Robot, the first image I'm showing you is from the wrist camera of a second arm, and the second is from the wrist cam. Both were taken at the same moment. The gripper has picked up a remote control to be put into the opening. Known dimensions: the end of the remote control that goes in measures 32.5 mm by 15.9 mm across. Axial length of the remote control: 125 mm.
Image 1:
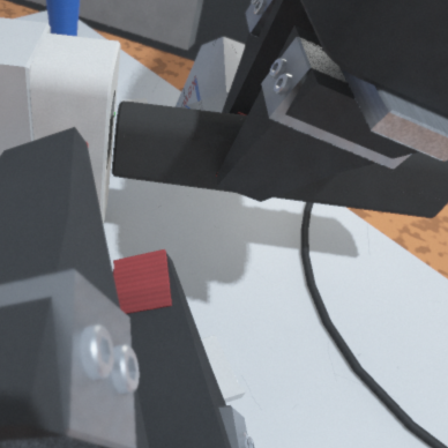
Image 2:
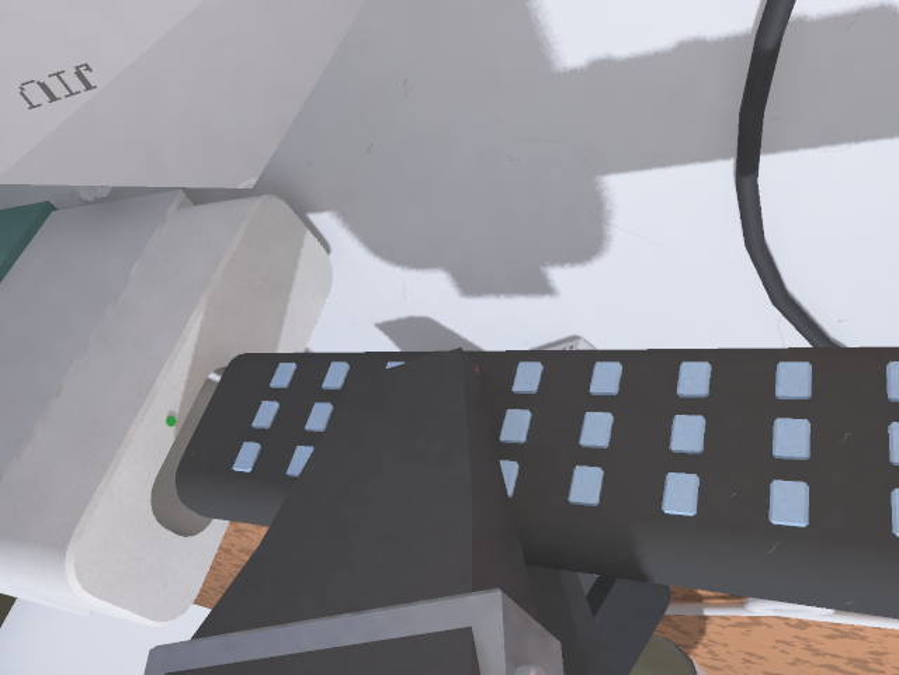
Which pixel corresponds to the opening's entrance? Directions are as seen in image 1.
(110, 131)

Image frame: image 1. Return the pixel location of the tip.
(115, 139)

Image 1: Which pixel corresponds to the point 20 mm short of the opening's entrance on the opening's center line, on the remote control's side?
(162, 138)

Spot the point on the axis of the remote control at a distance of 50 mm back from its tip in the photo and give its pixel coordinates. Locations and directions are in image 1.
(244, 156)

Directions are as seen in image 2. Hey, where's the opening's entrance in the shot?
(209, 449)

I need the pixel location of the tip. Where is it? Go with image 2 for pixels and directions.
(225, 432)

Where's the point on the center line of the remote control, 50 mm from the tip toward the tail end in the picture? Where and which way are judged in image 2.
(448, 446)

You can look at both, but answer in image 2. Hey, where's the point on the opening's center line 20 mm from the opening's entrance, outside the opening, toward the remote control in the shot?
(288, 455)

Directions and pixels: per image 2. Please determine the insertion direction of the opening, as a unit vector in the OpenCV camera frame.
[-0.87, 0.02, 0.49]

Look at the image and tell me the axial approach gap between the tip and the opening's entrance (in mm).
2 mm

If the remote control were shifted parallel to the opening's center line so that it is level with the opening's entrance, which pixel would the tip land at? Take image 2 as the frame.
(218, 432)

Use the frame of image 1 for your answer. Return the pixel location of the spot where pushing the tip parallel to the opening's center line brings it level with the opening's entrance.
(110, 139)

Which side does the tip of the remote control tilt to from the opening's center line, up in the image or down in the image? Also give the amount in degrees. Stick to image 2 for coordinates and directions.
0 degrees

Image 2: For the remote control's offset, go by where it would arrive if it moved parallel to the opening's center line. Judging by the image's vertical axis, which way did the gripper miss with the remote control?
Up

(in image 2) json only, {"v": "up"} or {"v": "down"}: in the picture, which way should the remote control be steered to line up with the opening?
{"v": "down"}

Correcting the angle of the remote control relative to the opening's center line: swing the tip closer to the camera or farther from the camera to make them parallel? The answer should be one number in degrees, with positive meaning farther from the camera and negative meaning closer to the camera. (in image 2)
0

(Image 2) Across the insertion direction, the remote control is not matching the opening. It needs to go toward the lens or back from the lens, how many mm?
Toward the lens, 2 mm.

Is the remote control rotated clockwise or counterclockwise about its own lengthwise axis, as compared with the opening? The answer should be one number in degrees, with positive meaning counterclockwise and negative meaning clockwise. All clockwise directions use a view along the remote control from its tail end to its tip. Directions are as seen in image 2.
0

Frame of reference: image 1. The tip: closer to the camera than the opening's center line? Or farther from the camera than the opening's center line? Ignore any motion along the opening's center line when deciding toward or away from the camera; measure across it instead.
Farther

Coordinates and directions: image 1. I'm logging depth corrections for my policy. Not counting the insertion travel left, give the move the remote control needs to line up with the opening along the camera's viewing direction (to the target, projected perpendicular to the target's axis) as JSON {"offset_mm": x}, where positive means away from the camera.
{"offset_mm": -2}
